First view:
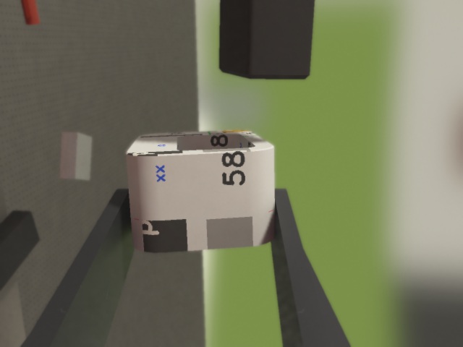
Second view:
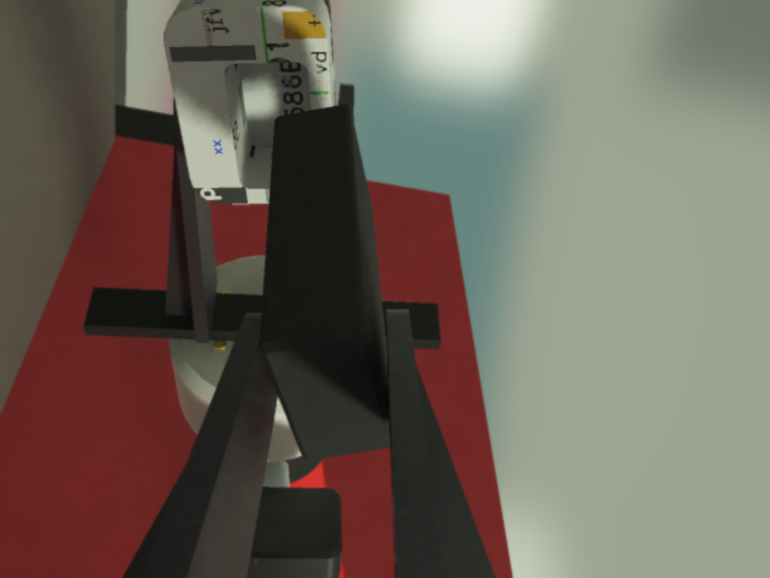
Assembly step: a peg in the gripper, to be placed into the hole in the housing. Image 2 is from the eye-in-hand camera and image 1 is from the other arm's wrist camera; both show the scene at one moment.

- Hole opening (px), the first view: [212, 141]
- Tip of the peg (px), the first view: [260, 75]
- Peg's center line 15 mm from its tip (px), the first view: [262, 20]
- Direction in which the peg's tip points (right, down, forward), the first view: [-0.02, 0.96, 0.26]
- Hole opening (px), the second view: [272, 129]
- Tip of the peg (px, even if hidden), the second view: [326, 165]
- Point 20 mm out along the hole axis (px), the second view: [264, 166]
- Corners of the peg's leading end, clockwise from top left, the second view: [279, 118], [345, 106], [368, 209], [309, 219]
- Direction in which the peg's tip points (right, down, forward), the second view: [-0.07, -0.67, 0.74]
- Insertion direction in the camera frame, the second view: [-0.02, -0.61, 0.79]
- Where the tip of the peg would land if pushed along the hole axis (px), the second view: [328, 131]
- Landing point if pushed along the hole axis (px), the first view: [261, 139]

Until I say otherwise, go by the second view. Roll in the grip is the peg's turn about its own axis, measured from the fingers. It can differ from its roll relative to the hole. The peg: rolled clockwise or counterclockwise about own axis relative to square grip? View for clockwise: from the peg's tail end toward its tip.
Counterclockwise

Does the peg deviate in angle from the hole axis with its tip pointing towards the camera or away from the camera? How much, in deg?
Towards, 4°

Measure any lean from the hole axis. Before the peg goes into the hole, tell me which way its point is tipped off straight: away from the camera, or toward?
Toward

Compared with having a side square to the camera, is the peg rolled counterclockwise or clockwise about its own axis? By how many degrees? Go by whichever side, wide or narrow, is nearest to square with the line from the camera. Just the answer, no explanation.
Counterclockwise, 11°

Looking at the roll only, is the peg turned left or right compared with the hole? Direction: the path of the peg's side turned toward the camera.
Left

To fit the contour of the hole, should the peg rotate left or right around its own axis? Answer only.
Right

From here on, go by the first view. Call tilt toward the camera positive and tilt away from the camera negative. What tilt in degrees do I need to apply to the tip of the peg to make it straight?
+4°

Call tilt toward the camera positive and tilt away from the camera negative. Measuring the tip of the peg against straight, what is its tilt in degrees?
-4°
